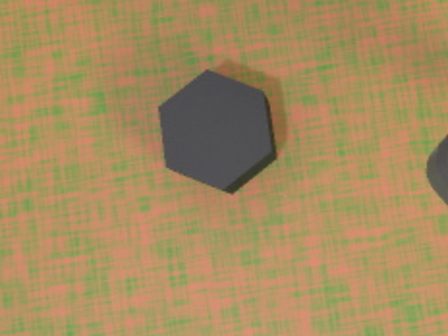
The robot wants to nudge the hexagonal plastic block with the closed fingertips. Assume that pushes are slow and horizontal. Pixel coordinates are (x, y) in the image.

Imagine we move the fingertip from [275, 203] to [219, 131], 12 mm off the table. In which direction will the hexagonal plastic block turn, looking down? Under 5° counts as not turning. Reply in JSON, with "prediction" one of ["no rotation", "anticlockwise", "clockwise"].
{"prediction": "no rotation"}

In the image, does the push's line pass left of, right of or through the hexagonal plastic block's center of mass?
Through it

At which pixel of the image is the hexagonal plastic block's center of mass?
[219, 133]

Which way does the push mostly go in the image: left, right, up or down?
up
